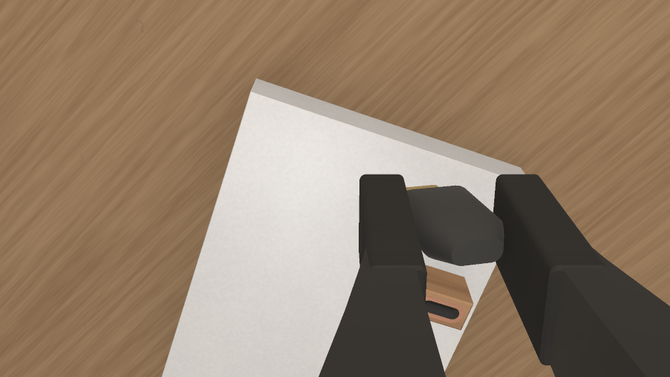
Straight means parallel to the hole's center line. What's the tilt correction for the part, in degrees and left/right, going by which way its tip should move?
13° right
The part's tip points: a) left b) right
a
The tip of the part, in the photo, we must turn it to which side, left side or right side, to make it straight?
right
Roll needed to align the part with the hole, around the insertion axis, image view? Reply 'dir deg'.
cw 19
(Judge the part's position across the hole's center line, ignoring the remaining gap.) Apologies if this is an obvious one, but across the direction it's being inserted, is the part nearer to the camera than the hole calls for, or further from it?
nearer
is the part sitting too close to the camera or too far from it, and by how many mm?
too close to the camera, 30.8 mm
